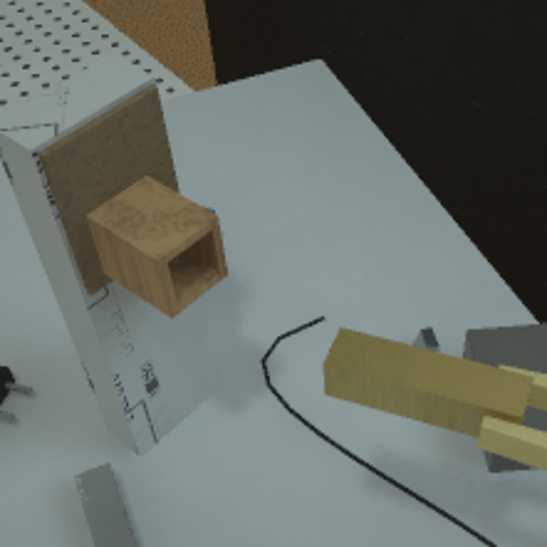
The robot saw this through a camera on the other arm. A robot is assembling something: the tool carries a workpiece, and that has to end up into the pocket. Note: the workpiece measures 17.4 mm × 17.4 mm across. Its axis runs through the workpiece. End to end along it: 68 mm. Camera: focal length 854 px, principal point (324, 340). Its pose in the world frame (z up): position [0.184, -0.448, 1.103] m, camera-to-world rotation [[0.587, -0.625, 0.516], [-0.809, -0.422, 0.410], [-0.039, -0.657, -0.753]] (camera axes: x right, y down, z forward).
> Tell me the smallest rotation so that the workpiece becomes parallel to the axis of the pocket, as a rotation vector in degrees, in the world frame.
[-1, 0, -20]

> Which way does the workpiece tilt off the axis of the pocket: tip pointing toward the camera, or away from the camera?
Toward

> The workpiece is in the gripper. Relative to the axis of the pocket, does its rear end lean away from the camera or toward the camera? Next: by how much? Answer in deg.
Away, 12°

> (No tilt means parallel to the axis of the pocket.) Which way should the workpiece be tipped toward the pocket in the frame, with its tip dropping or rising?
rising

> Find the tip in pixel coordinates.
(332, 361)

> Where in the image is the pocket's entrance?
(194, 268)

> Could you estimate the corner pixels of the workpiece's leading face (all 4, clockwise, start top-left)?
(340, 326), (340, 358), (324, 394), (323, 363)

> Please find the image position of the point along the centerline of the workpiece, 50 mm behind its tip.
(472, 398)

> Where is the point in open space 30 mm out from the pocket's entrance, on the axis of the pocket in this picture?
(250, 302)

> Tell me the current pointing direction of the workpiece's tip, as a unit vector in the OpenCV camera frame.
[-0.94, -0.25, 0.24]

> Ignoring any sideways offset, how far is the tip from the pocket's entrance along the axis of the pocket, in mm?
72.0 mm

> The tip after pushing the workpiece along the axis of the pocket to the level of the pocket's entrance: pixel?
(189, 272)
